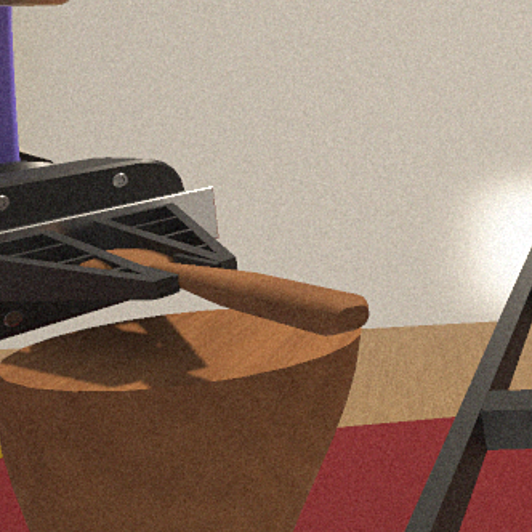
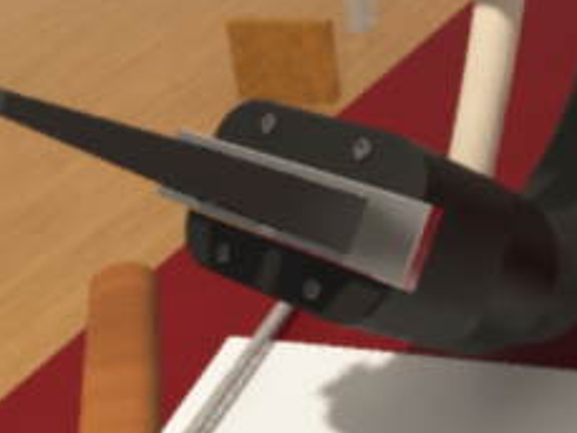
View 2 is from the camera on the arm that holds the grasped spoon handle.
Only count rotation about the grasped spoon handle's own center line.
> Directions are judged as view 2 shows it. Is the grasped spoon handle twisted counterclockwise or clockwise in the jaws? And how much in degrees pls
Counterclockwise, 11 degrees
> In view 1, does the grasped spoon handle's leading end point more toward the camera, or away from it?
Toward
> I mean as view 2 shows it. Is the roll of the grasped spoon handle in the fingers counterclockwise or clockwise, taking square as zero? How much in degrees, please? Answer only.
Counterclockwise, 11 degrees
